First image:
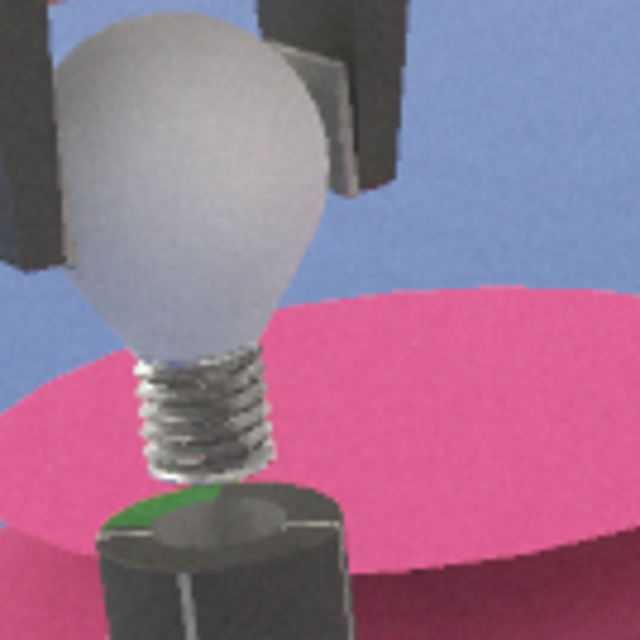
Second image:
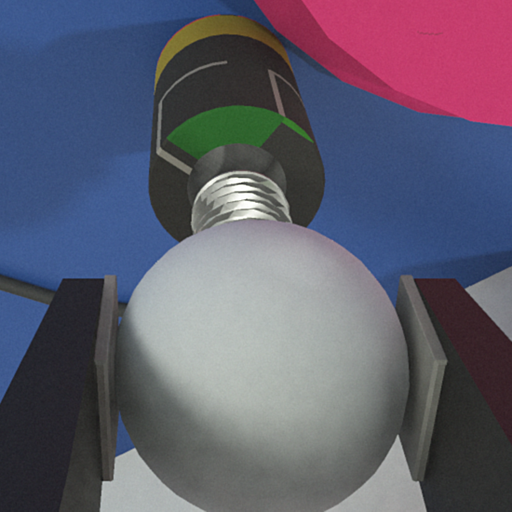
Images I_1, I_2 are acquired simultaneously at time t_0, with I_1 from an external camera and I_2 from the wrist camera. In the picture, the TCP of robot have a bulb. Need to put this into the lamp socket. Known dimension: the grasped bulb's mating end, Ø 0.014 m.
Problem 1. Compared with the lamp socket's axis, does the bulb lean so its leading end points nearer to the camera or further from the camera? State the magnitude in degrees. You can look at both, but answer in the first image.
0.0 degrees
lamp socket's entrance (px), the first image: (218, 523)
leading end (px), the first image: (211, 465)
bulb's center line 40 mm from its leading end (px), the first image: (165, 93)
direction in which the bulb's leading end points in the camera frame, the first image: [0.10, 0.90, 0.43]
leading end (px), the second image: (239, 210)
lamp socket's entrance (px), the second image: (236, 187)
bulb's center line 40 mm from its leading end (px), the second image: (265, 419)
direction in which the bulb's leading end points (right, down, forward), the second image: [0.00, -0.46, 0.89]
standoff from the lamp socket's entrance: 7 mm
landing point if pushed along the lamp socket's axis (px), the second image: (236, 187)
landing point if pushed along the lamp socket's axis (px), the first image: (218, 522)
